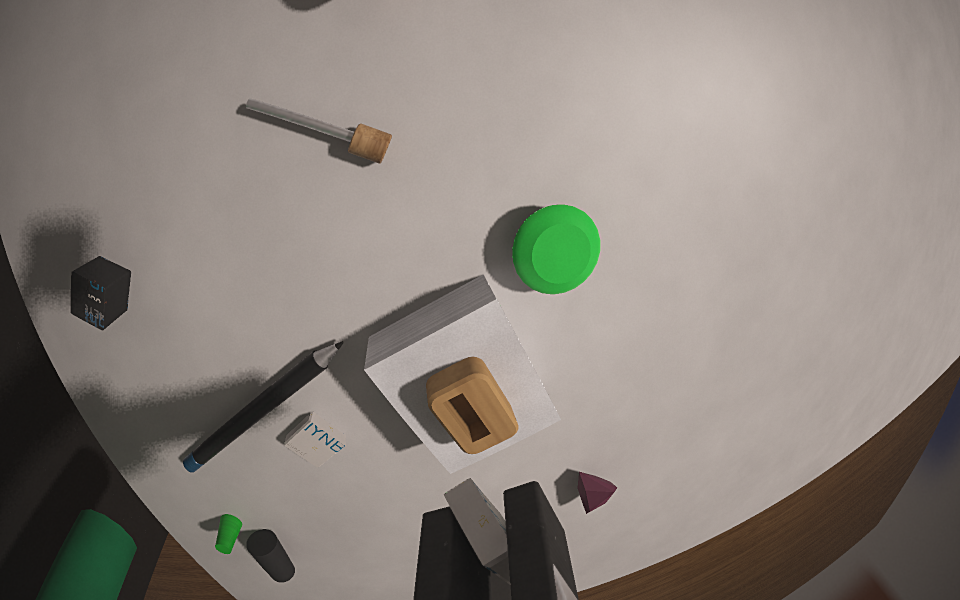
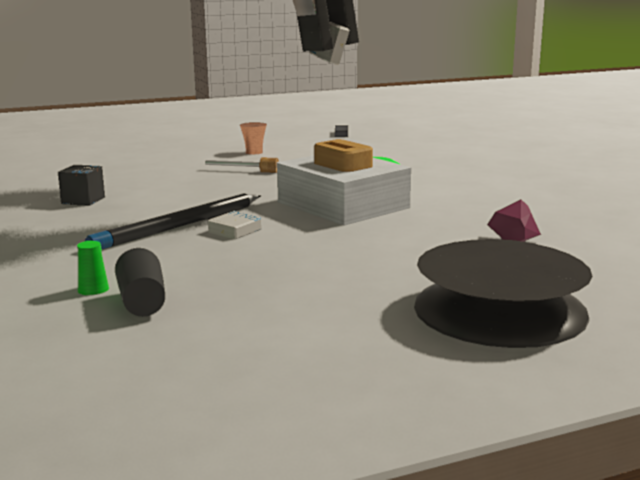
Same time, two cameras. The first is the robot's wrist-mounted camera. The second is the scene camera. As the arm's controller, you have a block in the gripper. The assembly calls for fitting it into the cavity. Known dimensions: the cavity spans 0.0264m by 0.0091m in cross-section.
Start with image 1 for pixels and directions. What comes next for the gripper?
Tilt the block's rear end 16 degrees to the left and 6 degrees toward the viewer, pivoting on its leading end. Turn it 3 degrees anticlockwise, as seen from its rear end. Shift the block 4.3 mm to the right and 16.7 mm away from the viewer. Then push it straight in.

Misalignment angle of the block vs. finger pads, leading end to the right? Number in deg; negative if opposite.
-20

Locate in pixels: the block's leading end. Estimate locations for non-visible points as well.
x=472, y=502

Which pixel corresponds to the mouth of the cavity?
x=467, y=419

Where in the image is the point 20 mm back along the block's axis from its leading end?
x=506, y=556

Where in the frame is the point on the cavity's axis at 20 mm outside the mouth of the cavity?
x=475, y=451

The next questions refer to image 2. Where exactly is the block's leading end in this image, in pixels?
x=323, y=59

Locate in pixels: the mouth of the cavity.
x=338, y=145

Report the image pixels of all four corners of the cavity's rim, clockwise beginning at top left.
x=321, y=143, x=331, y=141, x=355, y=147, x=345, y=149

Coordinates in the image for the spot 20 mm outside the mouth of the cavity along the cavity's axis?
x=338, y=117

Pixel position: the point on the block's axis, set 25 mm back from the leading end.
x=334, y=24

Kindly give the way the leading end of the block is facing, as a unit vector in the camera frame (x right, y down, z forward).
[-0.28, 0.91, 0.31]

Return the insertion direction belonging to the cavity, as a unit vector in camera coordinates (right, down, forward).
[0.01, 0.95, 0.32]

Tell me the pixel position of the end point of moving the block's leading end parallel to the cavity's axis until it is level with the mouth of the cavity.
x=324, y=141

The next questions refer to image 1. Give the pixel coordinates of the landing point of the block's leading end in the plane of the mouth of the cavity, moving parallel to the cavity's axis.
x=450, y=389
